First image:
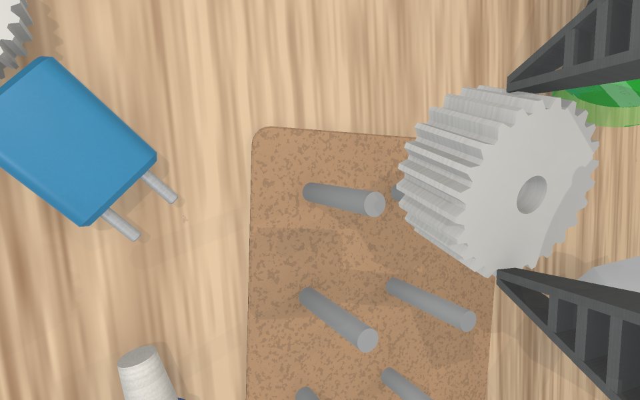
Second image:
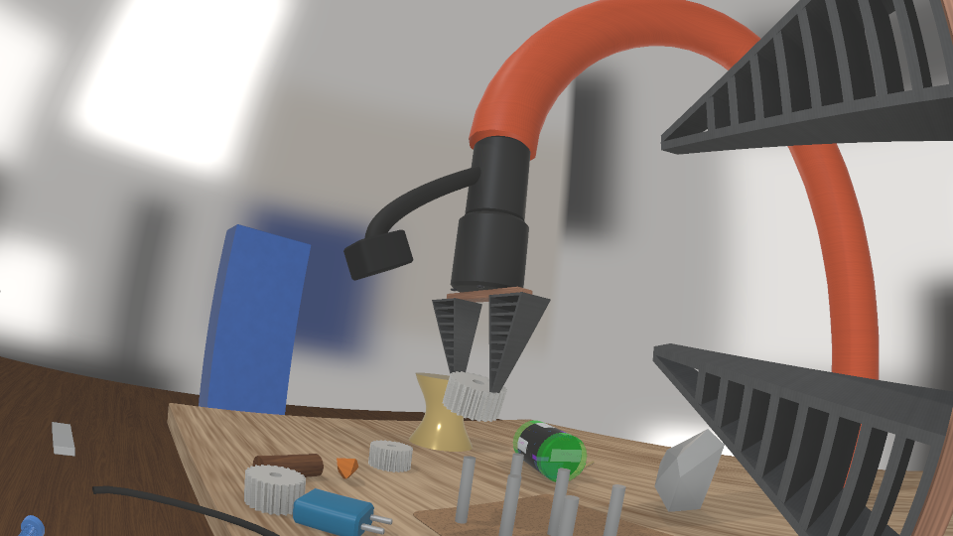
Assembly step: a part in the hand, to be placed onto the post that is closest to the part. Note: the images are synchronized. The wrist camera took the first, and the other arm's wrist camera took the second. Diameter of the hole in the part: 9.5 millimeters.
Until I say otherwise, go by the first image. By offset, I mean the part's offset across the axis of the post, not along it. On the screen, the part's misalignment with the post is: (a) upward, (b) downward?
(a) upward
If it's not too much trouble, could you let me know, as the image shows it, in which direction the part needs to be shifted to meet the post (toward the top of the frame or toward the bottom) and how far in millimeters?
Toward the bottom of the frame, 14.5 mm
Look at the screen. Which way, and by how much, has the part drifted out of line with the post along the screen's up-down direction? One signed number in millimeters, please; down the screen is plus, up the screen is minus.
-14.5 mm
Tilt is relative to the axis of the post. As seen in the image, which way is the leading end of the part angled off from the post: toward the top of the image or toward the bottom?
top
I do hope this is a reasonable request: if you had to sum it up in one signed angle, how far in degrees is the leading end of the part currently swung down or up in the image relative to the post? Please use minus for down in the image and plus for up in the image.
+15°
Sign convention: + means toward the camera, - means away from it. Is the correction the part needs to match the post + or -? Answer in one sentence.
The correction is +.
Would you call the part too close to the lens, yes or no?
No
